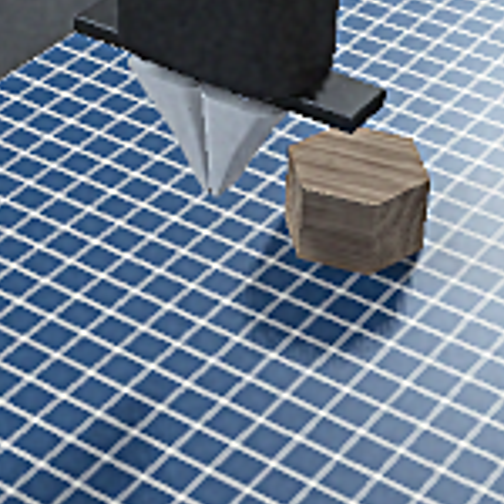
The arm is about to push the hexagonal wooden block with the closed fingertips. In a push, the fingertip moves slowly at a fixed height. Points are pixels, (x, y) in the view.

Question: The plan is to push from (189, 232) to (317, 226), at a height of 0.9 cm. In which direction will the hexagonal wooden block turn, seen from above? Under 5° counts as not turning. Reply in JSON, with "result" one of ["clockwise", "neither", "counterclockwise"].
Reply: {"result": "counterclockwise"}
